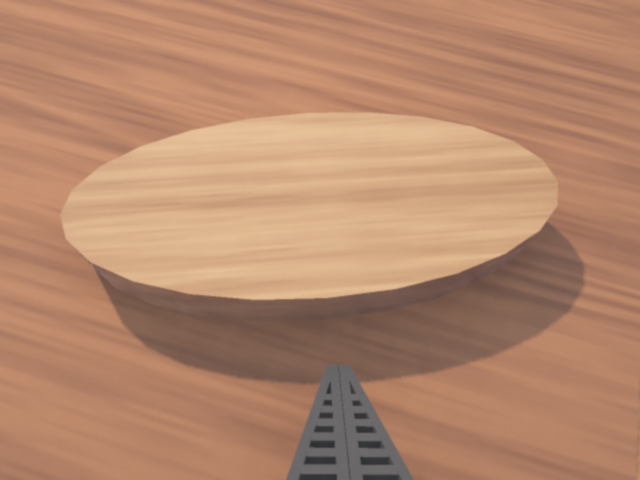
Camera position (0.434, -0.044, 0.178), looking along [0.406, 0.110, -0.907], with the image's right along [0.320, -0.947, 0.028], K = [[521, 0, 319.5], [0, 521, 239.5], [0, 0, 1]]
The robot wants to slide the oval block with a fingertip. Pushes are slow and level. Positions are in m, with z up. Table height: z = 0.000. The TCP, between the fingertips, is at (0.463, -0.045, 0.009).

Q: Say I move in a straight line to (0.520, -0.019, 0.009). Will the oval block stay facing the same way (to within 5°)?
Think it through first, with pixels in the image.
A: The push goes from (337, 388) to (318, 213).
In the image, it goes mostly up.
The center of mass is at (315, 214).
The push's line passes through the center of mass.
Pushing up, through the center of mass, slides it with almost no turn.
Answer: Yes

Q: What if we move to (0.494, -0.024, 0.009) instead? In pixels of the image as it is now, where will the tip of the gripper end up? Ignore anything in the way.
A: (307, 279)

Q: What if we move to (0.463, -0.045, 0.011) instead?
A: (337, 387)

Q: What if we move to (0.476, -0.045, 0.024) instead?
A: (354, 336)

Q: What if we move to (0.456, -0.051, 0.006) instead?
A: (349, 415)

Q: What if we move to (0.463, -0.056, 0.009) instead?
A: (368, 399)
